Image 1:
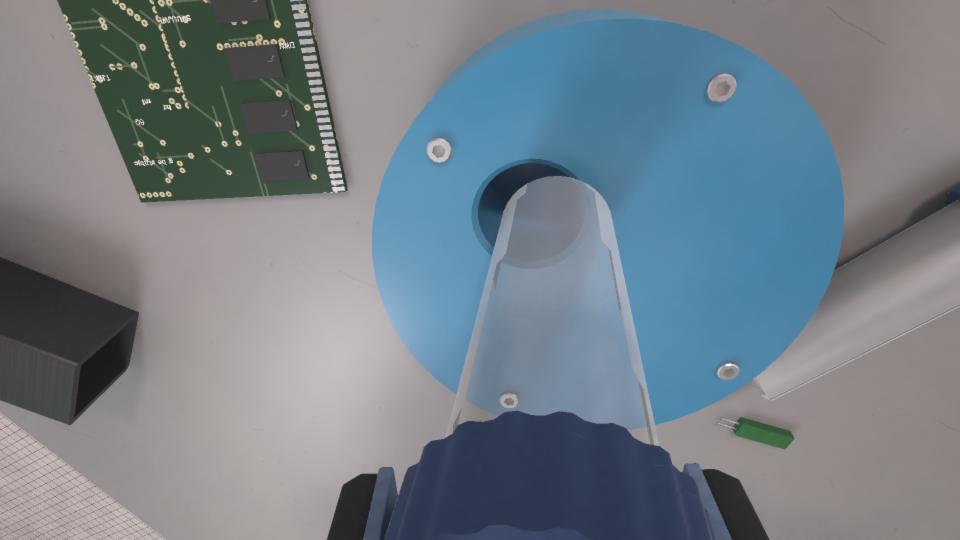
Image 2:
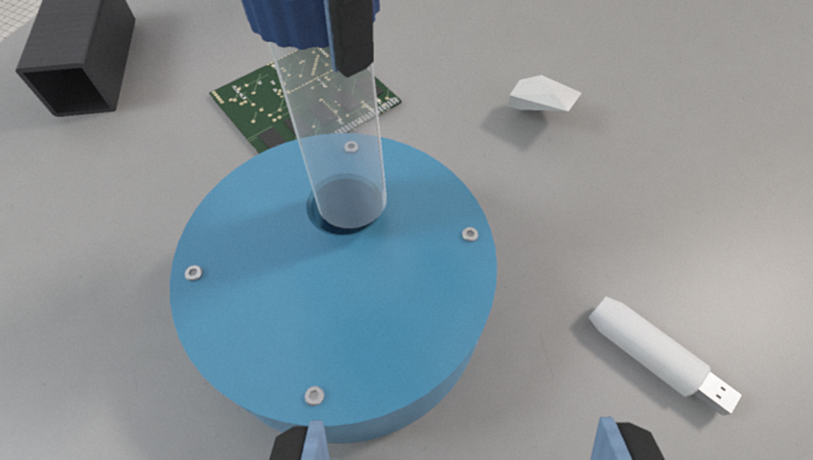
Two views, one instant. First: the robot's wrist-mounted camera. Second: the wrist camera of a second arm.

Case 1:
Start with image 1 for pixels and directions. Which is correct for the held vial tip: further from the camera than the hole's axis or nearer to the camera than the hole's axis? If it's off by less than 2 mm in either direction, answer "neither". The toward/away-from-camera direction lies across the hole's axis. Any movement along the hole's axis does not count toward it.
neither
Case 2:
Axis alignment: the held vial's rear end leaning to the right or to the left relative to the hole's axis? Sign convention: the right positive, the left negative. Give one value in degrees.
-4
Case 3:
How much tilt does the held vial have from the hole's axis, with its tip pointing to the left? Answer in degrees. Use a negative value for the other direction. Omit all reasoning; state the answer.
-4
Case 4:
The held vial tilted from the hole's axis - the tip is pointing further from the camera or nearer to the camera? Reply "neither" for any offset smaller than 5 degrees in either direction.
neither
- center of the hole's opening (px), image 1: [530, 216]
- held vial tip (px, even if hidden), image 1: [555, 226]
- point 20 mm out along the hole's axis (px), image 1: [532, 259]
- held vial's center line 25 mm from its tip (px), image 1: [554, 287]
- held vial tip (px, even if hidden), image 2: [352, 201]
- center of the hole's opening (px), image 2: [344, 203]
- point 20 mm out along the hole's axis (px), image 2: [338, 168]
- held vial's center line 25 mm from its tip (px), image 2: [342, 149]
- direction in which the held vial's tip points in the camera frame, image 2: [0.03, 0.56, 0.83]
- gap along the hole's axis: 7 mm
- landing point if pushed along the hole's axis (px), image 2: [354, 212]
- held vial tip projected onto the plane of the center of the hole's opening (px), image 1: [554, 214]
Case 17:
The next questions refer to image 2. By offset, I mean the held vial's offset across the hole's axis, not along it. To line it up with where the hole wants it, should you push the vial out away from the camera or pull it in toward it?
Push out
